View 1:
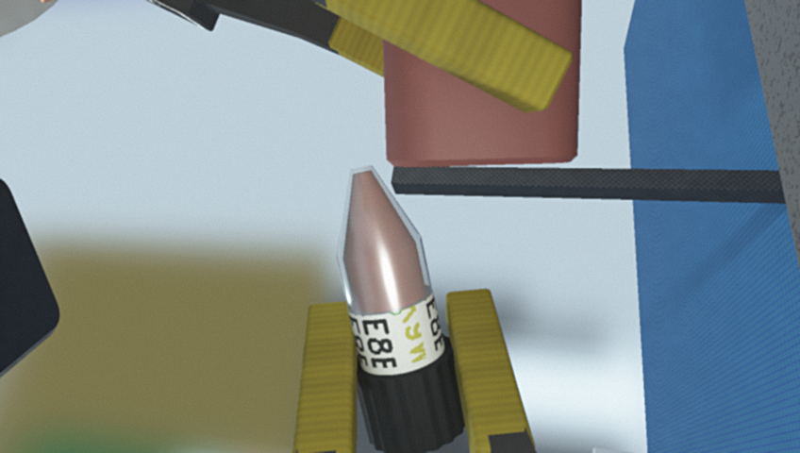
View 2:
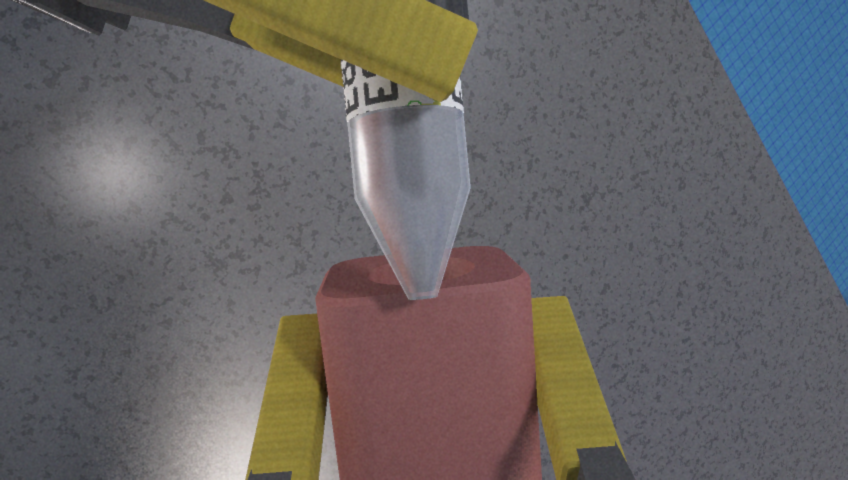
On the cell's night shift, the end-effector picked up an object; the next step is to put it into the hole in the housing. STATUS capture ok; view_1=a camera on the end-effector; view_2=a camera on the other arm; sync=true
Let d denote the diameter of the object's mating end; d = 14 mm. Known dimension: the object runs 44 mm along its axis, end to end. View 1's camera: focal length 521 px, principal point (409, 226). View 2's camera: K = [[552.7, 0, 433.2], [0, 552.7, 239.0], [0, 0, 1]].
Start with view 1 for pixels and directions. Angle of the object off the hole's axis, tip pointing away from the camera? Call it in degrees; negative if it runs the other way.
-1

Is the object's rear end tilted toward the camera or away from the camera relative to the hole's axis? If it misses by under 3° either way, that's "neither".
neither

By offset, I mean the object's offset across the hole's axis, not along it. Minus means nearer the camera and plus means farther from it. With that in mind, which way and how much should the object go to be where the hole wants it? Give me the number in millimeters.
+1.6 mm

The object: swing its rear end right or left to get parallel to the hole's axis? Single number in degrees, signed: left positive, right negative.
10

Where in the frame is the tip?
(360, 167)

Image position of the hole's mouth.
(464, 161)

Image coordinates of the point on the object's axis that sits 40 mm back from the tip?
(413, 401)

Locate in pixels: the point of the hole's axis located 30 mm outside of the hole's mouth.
(465, 342)

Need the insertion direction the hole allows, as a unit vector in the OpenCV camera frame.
[-0.02, -0.99, -0.16]

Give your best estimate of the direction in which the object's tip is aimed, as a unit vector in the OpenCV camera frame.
[-0.20, -0.96, -0.17]

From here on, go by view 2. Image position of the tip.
(422, 297)

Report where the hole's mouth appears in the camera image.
(420, 269)

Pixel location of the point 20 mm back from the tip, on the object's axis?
(407, 132)

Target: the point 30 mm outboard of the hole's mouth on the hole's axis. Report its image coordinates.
(400, 61)

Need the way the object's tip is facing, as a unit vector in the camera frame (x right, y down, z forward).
[0.10, 1.00, 0.00]

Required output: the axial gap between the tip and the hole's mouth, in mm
0.5 mm

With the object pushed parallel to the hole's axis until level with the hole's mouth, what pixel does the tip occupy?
(423, 301)

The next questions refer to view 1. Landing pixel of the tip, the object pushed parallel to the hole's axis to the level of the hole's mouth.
(360, 164)
